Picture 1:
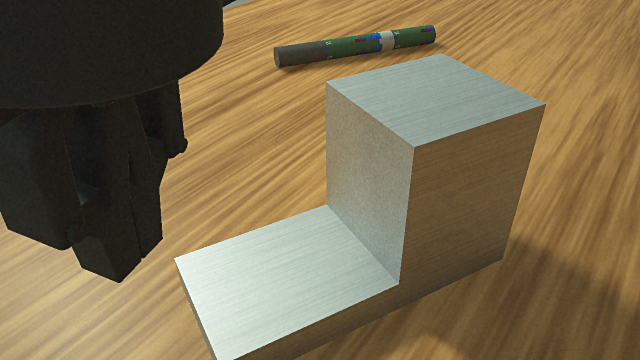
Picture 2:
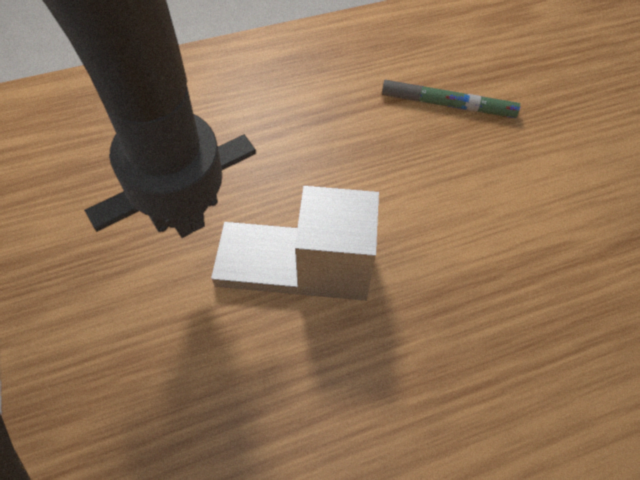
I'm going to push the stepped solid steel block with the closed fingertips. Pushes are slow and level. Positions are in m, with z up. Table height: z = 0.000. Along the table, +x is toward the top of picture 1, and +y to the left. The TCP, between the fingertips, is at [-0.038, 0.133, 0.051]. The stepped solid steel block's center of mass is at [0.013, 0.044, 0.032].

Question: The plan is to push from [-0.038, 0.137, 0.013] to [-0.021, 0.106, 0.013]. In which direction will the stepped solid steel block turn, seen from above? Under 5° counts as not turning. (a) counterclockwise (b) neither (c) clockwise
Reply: b
